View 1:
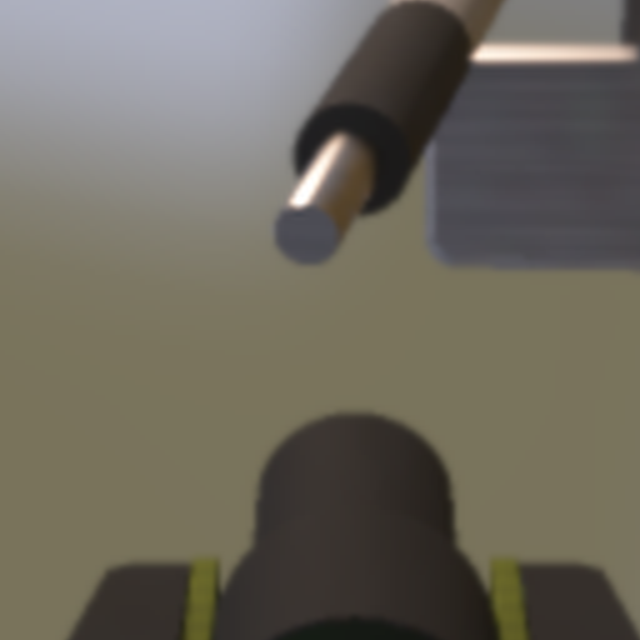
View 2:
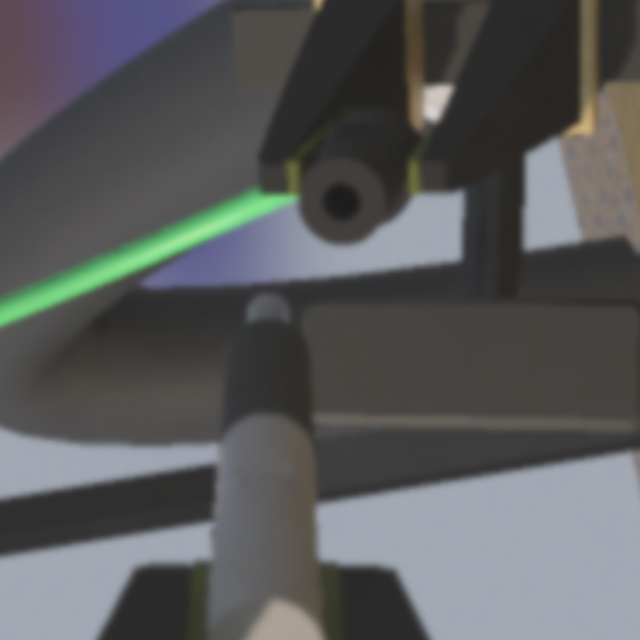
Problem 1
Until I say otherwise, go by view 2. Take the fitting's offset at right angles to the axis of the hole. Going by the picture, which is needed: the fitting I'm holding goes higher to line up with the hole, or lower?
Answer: higher
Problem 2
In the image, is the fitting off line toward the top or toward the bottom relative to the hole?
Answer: Toward the bottom
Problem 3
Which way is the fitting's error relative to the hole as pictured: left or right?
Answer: Left
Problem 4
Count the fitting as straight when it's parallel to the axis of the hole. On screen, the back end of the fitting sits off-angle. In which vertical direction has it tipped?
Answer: Down
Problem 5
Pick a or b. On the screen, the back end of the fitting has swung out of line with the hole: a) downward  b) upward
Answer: a
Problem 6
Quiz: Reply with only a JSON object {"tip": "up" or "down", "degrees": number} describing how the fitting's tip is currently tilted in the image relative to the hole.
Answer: {"tip": "up", "degrees": 2}
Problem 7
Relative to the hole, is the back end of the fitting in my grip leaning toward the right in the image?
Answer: Yes
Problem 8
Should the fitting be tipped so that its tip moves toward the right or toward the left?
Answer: Its tip should move toward the right.
